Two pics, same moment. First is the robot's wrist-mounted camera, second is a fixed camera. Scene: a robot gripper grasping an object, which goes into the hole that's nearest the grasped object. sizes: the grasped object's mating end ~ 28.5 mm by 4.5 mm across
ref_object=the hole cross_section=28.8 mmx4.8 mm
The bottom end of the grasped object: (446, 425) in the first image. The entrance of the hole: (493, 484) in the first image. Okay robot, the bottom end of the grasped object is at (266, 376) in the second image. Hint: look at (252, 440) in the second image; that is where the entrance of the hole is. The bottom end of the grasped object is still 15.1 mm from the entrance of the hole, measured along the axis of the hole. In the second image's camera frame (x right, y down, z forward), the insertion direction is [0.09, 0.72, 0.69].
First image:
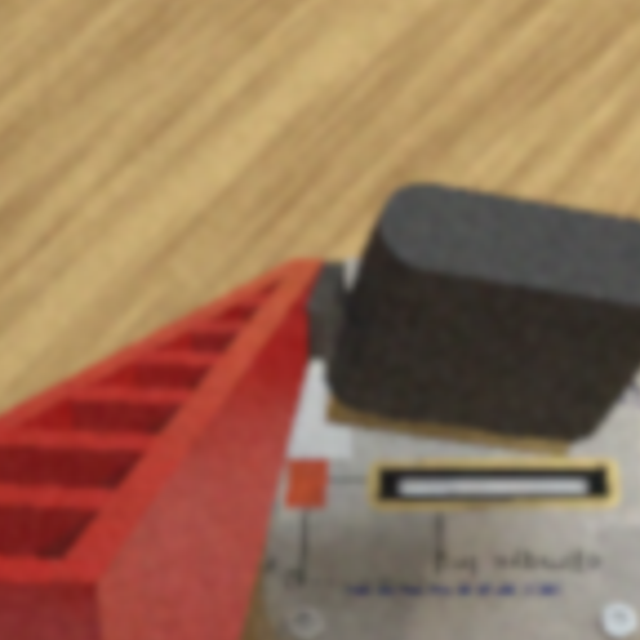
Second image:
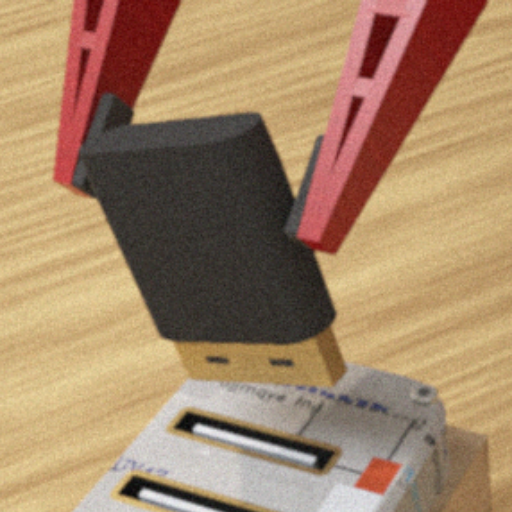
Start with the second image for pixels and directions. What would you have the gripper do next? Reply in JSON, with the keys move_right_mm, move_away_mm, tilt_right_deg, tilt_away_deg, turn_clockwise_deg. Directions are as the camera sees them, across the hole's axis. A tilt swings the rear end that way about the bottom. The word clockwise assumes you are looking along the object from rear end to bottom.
{"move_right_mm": -4.4, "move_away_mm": 3.2, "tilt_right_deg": 9, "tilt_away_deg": -12, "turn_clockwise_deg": -2}
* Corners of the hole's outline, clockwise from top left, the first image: (377, 467), (609, 465), (610, 500), (376, 502)
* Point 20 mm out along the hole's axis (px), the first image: (493, 401)
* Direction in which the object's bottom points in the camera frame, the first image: [-0.25, 0.51, 0.82]
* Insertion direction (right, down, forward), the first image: [0.00, 0.58, 0.81]
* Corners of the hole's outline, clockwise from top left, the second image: (187, 410), (337, 451), (322, 471), (171, 429)
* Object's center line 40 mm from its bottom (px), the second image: (167, 134)
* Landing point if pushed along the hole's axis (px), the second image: (281, 447)
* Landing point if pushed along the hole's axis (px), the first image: (449, 485)

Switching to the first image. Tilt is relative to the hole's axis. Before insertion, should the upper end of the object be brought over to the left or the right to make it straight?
left

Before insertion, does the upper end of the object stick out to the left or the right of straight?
right
